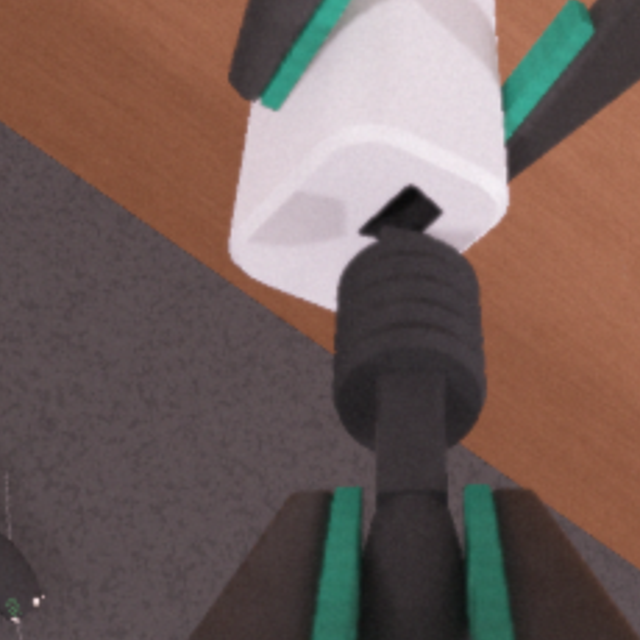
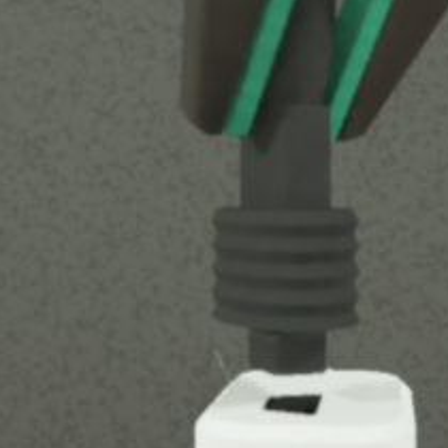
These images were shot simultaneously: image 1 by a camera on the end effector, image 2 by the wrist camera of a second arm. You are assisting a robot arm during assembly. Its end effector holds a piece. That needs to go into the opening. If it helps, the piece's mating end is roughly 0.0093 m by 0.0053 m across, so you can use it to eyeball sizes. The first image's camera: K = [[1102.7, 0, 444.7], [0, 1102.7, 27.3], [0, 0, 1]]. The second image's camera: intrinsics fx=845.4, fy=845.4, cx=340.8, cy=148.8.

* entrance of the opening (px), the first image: [404, 218]
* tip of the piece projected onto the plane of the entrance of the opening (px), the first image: [407, 227]
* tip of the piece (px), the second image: [283, 368]
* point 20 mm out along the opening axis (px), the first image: [401, 402]
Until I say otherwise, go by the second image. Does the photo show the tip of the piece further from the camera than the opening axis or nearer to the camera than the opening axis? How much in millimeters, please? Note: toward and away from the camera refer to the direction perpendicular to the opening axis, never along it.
further, 1.1 mm
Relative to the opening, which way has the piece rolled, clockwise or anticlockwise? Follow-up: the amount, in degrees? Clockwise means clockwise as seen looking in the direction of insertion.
anticlockwise, 35 degrees
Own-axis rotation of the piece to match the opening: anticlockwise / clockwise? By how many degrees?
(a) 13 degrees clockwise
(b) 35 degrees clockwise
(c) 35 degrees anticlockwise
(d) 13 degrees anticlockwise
b
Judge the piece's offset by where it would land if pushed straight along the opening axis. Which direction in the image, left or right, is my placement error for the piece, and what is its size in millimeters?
Left, 1.0 mm
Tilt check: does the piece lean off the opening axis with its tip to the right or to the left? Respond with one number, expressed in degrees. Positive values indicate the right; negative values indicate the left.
+1
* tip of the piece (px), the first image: [407, 254]
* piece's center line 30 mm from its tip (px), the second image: [283, 77]
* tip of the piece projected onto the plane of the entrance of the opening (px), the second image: [282, 401]
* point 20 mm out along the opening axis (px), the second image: [295, 205]
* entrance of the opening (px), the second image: [292, 403]
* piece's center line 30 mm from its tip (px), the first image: [412, 565]
